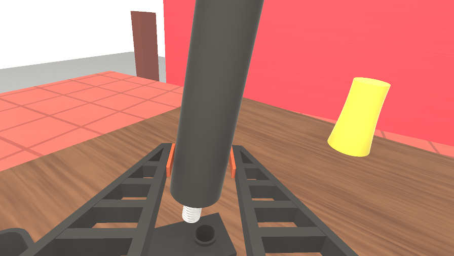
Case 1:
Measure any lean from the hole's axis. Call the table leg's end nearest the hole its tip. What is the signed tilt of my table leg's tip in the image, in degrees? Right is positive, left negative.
-7°

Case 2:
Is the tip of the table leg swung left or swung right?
It's swung left.

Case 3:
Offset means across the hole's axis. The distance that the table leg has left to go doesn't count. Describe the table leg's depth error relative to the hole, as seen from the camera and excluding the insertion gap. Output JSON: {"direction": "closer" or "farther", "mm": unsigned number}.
{"direction": "farther", "mm": 5.4}

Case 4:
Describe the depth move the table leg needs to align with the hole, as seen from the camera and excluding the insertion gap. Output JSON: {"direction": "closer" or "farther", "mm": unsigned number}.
{"direction": "closer", "mm": 5.4}

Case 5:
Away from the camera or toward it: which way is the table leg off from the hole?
away

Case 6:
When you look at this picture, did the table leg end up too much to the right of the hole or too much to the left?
left

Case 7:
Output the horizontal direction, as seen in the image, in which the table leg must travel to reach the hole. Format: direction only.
right
